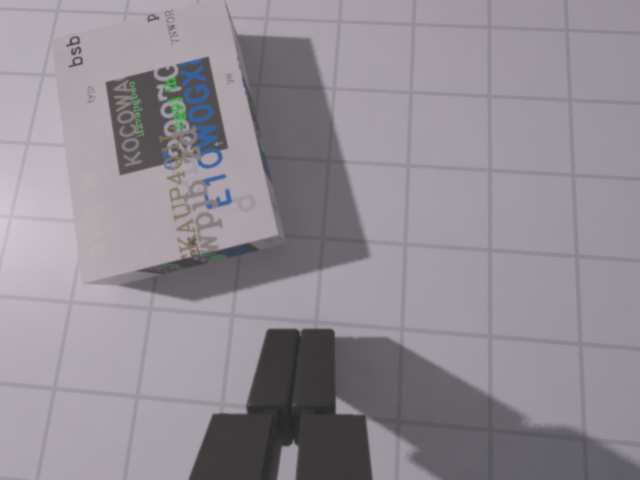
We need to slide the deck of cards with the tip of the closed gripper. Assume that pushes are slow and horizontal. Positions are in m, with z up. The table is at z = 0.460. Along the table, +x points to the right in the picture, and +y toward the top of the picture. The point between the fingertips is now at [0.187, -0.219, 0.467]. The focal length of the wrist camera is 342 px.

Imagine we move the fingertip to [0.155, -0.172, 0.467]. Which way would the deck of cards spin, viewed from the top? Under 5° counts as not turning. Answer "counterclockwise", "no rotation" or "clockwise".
no rotation
